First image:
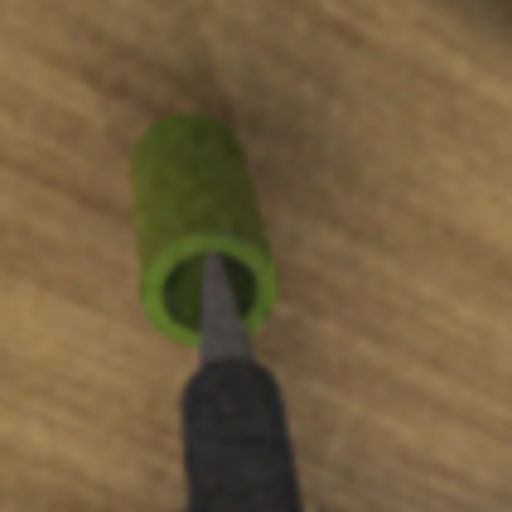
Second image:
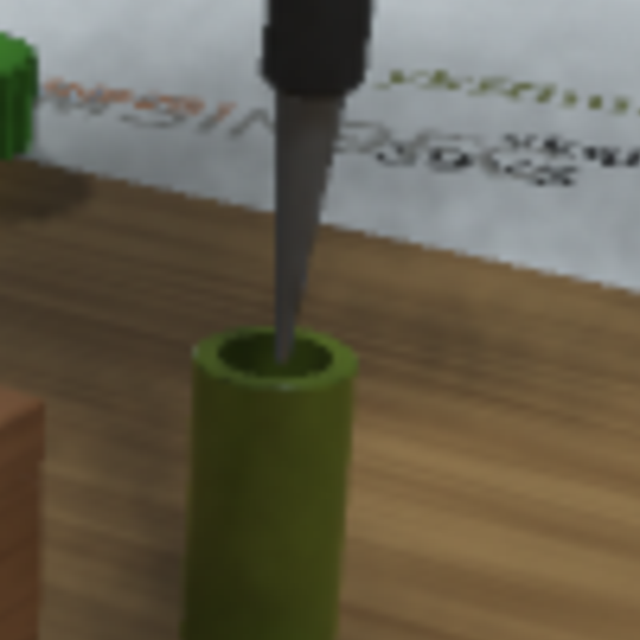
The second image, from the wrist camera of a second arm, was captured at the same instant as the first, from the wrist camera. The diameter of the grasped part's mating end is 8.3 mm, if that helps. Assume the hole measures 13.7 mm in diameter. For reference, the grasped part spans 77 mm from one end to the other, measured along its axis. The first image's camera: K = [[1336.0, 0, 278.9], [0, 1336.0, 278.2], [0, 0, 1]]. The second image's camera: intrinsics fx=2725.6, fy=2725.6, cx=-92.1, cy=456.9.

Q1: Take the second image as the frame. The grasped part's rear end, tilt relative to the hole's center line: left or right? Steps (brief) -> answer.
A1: Tip at [281, 358]
30 mm back along its center line: [307, 117]
If it were straight, that would be at [297, 112]
The difference has a component of 10.9 px right
At about 9.04 px/mm, that's 10.9 / 9.04 = 1.2 mm
Its rear end leans asin(1.2 / 30) = 2° that way, so its tip points left
Answer: right
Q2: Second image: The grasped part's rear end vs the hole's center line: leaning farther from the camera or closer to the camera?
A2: closer
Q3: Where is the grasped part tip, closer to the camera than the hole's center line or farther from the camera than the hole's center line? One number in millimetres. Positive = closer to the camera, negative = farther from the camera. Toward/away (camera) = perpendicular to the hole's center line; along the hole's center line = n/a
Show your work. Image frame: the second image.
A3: The second image: tip at [281, 358], hole at [275, 355]
The first image: tip at [212, 256], hole at [210, 293]
Let g be the gap along the axis, d the offset away from the second image's camera, and s the offset to the right in the second image
s ≈ 0.8 mm
In the second image it looks -0.3 mm out along the axis: 0.92 g + 0.39 d = -0.3
In the first image it looks -4.9 mm out along the axis: 0.54 g + 0.81 d - 0.21 s = -4.9
Solving: g = 3.0 mm, d = -7.8 mm
Answer: 7.8
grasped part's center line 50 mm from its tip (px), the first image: [242, 484]
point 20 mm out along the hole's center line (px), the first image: [225, 376]
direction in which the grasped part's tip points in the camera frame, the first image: [-0.10, -0.48, 0.87]
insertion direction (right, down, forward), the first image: [-0.14, -0.53, 0.84]
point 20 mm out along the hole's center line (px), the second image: [284, 197]
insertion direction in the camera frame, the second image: [0.00, 0.90, 0.43]
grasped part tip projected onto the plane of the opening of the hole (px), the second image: [280, 381]
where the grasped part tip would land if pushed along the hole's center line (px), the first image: [210, 245]
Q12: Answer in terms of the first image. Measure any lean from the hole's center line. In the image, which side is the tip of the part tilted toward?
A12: Right
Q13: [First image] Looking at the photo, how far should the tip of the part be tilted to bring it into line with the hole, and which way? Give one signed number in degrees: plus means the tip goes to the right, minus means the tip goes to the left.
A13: -2°
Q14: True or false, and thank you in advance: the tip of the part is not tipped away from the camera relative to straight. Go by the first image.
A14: False
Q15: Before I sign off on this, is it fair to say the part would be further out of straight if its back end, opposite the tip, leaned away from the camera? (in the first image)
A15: No
